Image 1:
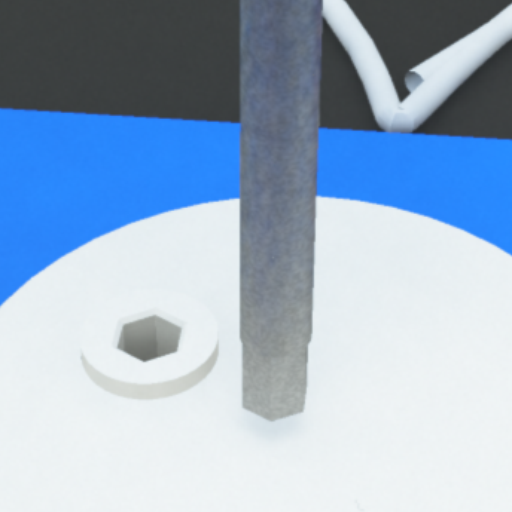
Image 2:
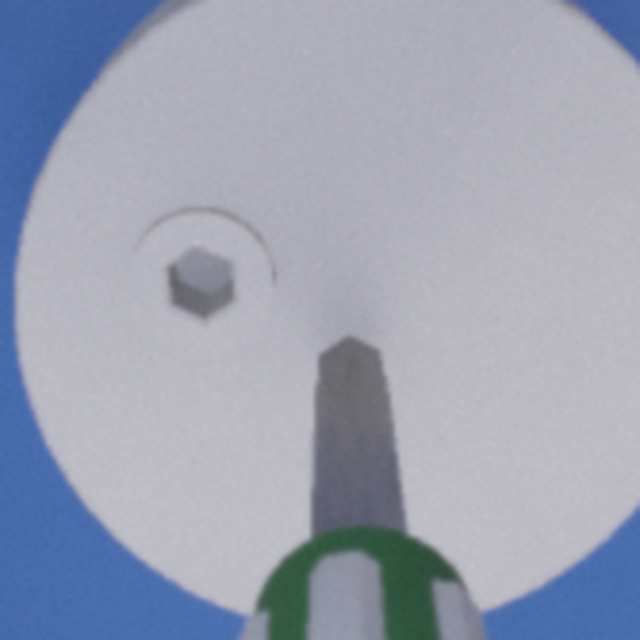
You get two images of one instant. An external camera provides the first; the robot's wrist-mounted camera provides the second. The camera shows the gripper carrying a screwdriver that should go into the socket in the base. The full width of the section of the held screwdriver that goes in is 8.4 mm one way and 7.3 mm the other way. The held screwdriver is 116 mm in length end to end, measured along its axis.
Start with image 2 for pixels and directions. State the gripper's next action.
Swing the screwdriver's tail end 6° farther from the camera, pivoting on its tip. Shift the screwdriver 18.2 mm left and 8.5 mm closer to the camera. Then push it straight in.
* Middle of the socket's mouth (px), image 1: (149, 334)
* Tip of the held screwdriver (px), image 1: (274, 401)
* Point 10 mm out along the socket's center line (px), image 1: (146, 274)
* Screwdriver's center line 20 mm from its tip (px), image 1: (277, 264)
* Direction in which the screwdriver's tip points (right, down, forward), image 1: [-0.06, 0.86, 0.50]
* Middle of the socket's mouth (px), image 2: (200, 286)
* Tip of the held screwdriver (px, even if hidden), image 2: (350, 368)
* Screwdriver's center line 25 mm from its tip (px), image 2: (353, 432)
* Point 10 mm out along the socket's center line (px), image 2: (194, 314)
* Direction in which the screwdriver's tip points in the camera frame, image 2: [0.05, -0.42, 0.91]
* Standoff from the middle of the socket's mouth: 1.0 mm
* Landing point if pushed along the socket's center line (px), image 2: (350, 365)
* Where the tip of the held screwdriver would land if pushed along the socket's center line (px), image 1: (274, 407)
